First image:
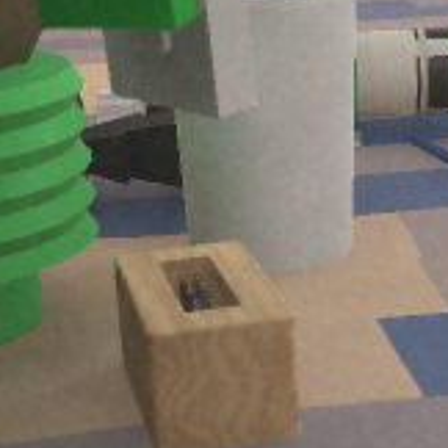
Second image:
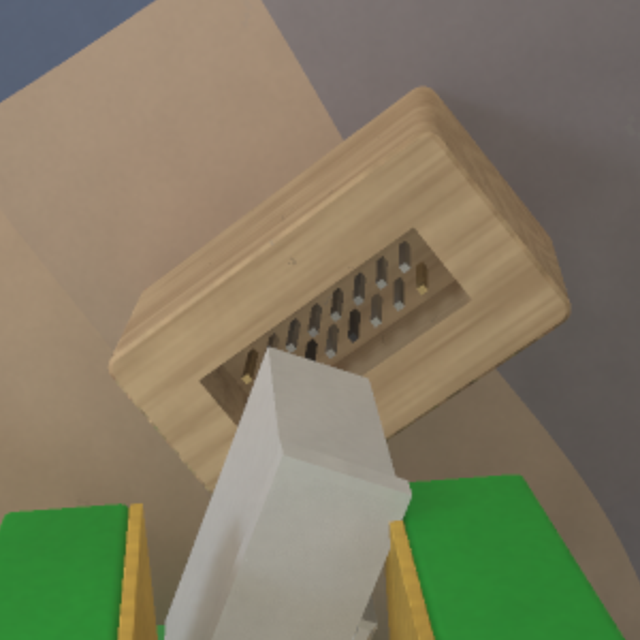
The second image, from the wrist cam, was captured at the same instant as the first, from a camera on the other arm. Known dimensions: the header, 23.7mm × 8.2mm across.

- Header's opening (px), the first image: [197, 282]
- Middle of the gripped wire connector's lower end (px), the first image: [182, 100]
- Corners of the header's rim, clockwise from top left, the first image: [157, 261], [209, 255], [242, 305], [184, 312]
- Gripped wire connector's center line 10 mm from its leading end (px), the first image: [174, 33]
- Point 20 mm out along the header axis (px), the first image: [188, 151]
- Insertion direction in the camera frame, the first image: [0.04, 0.94, 0.33]
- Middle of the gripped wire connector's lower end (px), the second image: [264, 501]
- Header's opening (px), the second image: [332, 341]
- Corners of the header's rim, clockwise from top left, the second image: [198, 380], [413, 226], [472, 300], [255, 449]
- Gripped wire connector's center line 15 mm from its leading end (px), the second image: [273, 606]
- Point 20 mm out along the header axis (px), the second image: [321, 435]
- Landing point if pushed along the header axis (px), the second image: [288, 366]
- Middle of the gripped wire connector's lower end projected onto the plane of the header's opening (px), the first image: [195, 272]
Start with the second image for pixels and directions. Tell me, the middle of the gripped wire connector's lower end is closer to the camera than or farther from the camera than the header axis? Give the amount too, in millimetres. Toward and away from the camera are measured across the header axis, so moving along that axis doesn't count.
Farther, 3.0 mm
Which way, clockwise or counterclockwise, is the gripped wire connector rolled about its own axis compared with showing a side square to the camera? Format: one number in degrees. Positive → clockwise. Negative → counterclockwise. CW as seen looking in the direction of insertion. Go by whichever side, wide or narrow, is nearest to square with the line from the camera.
24
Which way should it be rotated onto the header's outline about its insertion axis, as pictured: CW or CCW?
CW
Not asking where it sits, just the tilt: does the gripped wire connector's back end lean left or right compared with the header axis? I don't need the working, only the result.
Right
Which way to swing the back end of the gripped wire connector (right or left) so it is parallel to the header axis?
Left
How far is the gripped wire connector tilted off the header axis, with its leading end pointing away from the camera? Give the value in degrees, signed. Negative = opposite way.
1
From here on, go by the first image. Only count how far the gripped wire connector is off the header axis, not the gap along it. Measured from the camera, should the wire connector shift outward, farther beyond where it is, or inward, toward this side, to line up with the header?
Inward
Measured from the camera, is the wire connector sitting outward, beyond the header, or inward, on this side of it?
Outward
